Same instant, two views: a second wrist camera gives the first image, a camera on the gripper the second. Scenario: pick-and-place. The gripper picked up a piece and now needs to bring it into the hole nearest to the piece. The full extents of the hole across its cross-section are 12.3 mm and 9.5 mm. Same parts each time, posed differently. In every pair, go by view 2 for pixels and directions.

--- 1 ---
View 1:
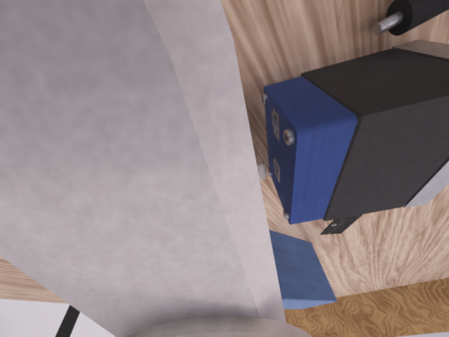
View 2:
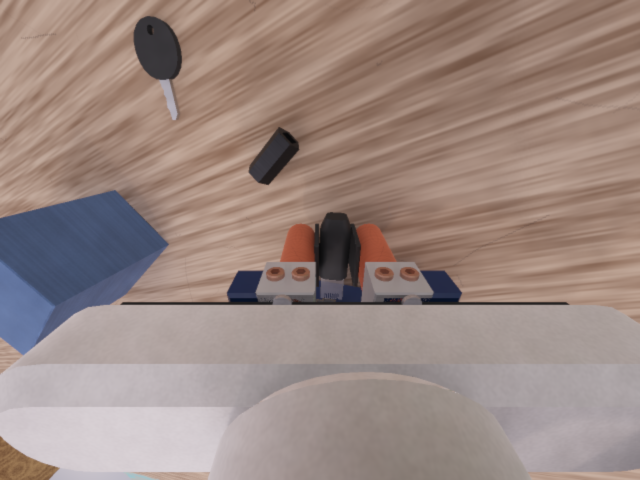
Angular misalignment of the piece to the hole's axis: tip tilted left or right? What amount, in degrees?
1° left
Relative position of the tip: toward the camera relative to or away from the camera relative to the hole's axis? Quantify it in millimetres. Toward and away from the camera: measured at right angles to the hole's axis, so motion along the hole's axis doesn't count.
1.2 mm away
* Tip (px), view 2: (331, 294)
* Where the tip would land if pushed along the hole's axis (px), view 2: (330, 305)

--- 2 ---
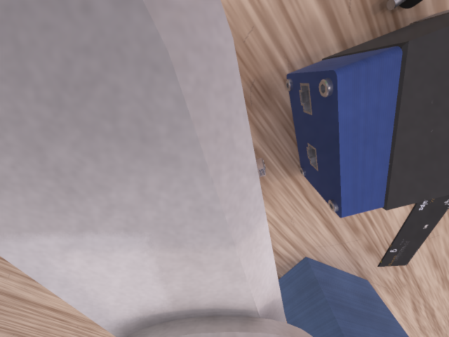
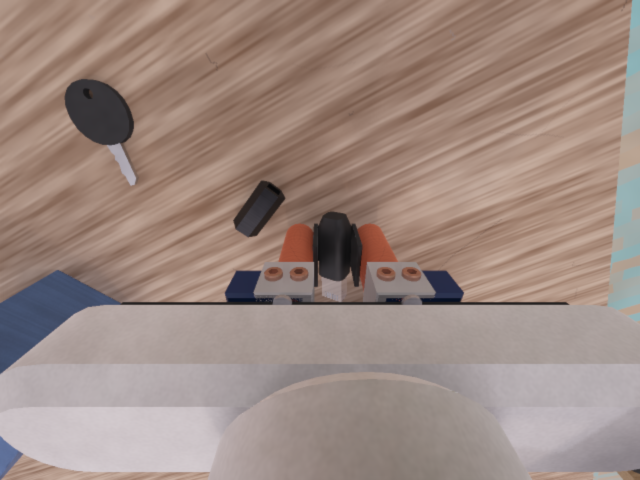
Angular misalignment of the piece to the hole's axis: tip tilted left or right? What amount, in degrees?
4° left
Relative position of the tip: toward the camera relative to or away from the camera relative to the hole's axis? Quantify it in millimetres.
5.0 mm away
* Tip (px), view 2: (334, 295)
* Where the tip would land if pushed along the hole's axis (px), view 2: (337, 331)

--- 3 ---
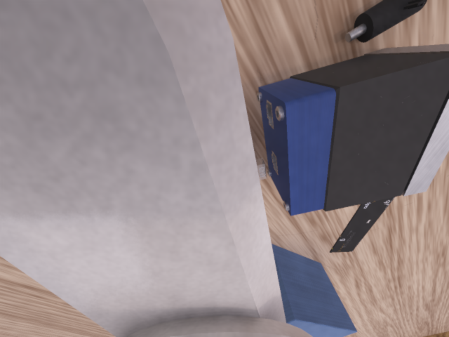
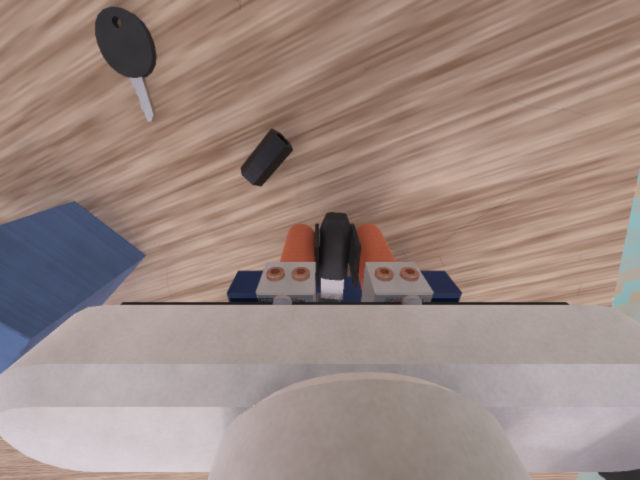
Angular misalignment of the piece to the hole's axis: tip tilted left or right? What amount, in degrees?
1° left
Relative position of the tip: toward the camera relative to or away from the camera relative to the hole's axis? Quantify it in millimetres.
6.3 mm toward
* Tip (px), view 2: (331, 295)
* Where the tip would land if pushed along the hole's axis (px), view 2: (331, 306)
